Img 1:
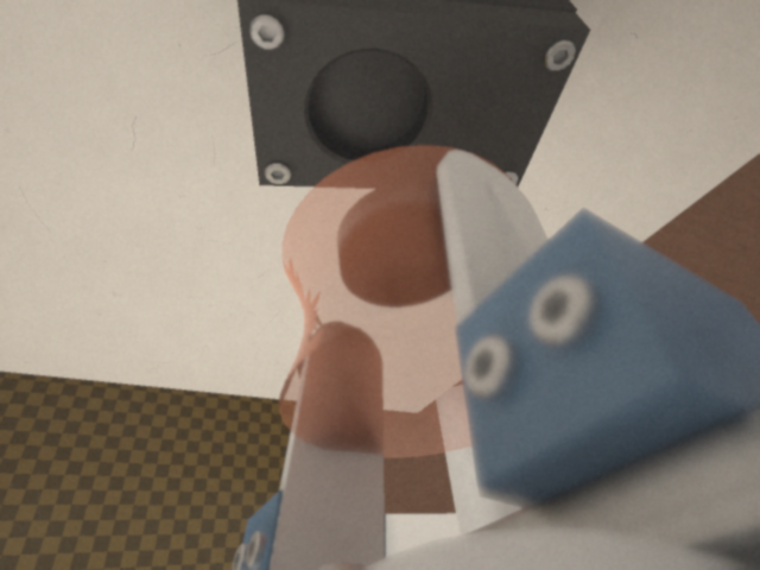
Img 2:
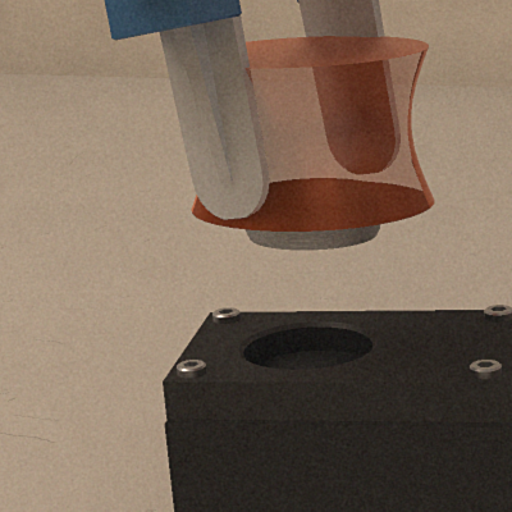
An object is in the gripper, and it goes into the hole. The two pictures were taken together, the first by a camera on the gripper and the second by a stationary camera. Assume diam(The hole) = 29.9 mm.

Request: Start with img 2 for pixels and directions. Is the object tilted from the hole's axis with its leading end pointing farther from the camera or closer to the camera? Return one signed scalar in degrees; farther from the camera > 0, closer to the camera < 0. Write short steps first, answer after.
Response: If it were straight, the object would be seen about 74° from end-on
It's seen about 77° from end-on
Its tail end leans 77 - 74 = 3° farther from the camera, so its leading end points closer to the camera
Answer: -3
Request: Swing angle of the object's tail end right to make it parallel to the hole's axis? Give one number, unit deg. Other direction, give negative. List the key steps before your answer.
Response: Leading end at (313, 235)
30 mm back along its center line: (306, 101)
If it were straight, that would be at (301, 103)
The difference has a component of 5.8 px right
At about 4.62 px/mm, that's 5.8 / 4.62 = 1.3 mm
Its tail end leans asin(1.3 / 30) = 2° that way, so its leading end points left
Answer: -2
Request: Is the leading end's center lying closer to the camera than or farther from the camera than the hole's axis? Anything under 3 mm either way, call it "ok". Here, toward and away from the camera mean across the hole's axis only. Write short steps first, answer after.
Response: Img 2: leading end at (313, 235), hole at (307, 344)
Img 1: leading end at (400, 233), hole at (369, 114)
Let g be the gap along the axis, d the offset away from img 2's camera, and s the offset to the right in img 2
s ≈ 3.5 mm
In img 2 it looks 23.9 mm out along the axis: 0.94 g + 0.34 d = 23.9
In img 1 it looks 26.1 mm out along the axis: 0.52 g - 0.85 d + 0.03 s = 26.1
Solving: g = 29.9 mm, d = -12.3 mm
Answer: Closer
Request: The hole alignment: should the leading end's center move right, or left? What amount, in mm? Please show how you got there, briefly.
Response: Leading end at (313, 235), hole at (307, 344)
Gap along the axis ≈ 29.8 mm
Pushed straight in, it lands at (324, 362)
Its miss has a component of 15.6 px right
Scale that way ≈ 4.41 px/mm
Offset = 15.6 / 4.41 = 3.5 mm
Answer: Left, 3.5 mm
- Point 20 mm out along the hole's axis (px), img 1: (376, 164)
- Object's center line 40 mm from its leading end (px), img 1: (439, 390)
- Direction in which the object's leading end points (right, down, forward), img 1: [-0.13, -0.74, 0.66]
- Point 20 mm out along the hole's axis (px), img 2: (299, 262)
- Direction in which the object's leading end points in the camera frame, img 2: [0.07, 0.99, 0.16]
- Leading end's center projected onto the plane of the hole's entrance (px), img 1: (386, 153)
